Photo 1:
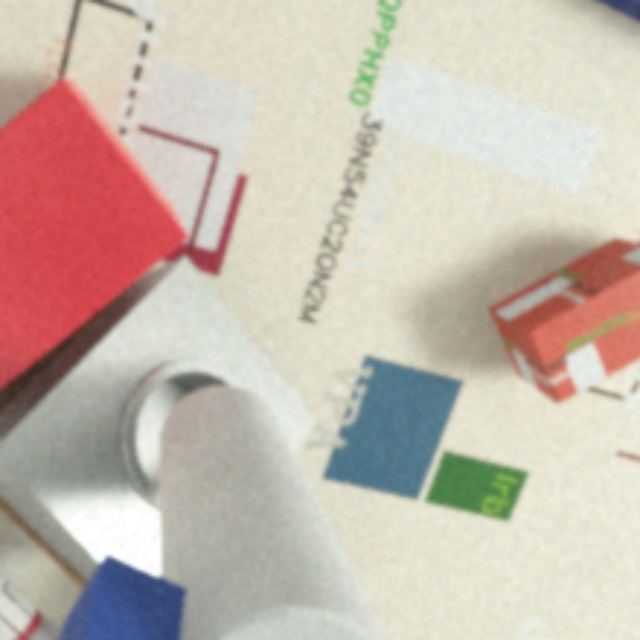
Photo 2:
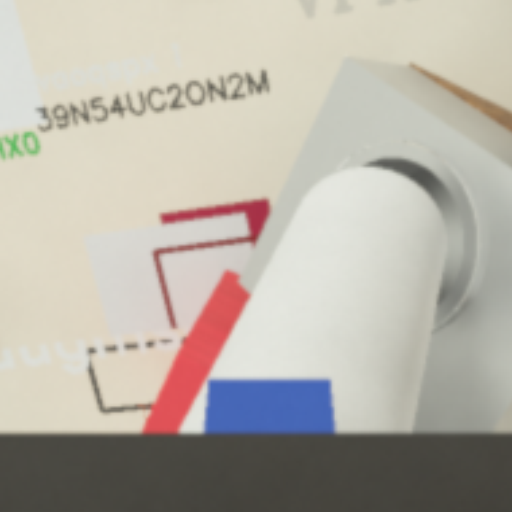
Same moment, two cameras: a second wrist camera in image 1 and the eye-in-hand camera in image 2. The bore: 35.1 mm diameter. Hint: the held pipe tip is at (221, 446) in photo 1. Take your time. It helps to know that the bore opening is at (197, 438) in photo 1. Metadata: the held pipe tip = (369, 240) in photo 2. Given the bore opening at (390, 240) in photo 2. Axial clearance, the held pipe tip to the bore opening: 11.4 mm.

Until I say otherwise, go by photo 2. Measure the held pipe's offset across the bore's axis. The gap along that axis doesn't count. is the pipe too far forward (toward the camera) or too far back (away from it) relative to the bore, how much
too far forward, 2.4 mm
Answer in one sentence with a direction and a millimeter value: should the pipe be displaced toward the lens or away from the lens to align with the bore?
It should be displaced 2.4 mm away from the lens.
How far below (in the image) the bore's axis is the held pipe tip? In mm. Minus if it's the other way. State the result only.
-0.4
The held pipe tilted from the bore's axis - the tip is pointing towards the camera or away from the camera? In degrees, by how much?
24° away
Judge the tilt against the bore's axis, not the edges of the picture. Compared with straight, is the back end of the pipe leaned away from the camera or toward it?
Toward the camera
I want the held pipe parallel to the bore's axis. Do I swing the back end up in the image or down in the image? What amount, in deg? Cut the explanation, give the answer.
23° up
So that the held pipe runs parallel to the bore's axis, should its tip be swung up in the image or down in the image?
down
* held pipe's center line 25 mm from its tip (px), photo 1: (229, 479)
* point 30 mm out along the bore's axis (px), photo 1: (263, 433)
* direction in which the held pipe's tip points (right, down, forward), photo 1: [-0.11, -0.25, 0.96]
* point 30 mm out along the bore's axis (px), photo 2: (302, 246)
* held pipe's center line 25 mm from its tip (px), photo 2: (349, 295)
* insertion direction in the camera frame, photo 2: [0.65, -0.06, 0.76]
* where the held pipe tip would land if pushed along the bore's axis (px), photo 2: (400, 238)
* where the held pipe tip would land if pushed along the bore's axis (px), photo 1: (198, 447)
